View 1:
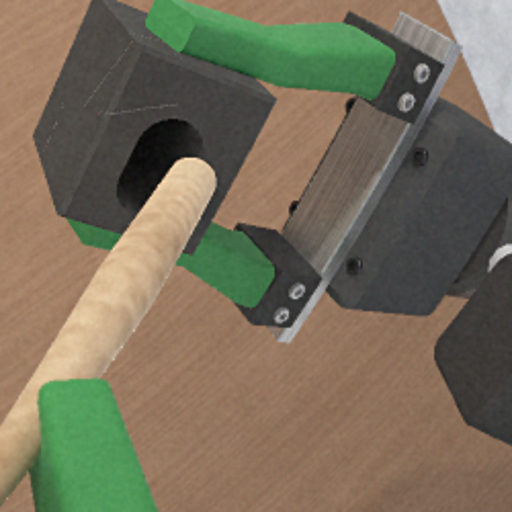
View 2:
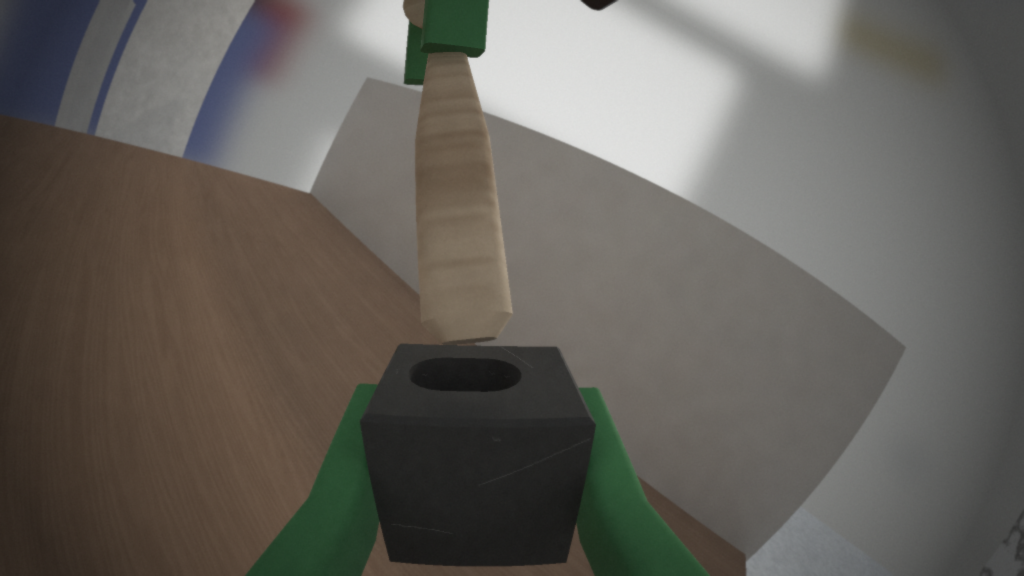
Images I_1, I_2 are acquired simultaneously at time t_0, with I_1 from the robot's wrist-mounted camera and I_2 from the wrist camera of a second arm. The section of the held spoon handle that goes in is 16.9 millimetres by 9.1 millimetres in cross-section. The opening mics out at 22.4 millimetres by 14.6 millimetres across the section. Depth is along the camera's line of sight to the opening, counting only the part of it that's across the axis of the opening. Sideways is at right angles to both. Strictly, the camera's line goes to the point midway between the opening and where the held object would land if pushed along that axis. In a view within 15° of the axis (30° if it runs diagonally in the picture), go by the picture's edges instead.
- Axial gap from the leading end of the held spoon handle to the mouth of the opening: 8.1 mm
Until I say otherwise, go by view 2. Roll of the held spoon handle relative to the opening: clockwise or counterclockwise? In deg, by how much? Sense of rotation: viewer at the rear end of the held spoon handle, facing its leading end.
Clockwise, 1°
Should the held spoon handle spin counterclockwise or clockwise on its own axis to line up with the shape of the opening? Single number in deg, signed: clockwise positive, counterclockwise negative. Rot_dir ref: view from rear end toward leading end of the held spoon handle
-1
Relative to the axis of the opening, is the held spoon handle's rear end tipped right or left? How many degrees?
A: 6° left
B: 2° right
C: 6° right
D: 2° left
A
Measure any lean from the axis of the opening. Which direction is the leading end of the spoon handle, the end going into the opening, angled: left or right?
right
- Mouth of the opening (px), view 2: [464, 373]
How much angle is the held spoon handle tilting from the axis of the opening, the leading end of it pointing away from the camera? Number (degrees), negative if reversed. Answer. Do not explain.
-31
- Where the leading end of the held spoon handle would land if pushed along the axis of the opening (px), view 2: [469, 380]
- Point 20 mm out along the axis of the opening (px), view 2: [465, 273]
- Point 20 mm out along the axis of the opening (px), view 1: [190, 220]
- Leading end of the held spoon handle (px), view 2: [469, 341]
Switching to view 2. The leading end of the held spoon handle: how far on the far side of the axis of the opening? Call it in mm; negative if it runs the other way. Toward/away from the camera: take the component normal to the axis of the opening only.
-3.1
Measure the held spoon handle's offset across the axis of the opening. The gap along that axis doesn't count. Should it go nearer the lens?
No
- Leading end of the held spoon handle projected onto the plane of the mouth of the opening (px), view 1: [175, 170]
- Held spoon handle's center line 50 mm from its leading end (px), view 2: [451, 123]
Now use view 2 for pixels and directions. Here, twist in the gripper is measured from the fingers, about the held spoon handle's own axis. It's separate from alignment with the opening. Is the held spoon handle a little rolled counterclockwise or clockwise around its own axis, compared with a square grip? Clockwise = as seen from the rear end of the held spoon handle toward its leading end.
Clockwise
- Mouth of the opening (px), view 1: [160, 169]
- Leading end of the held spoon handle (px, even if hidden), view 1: [187, 189]
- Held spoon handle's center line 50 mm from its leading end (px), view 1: [101, 322]
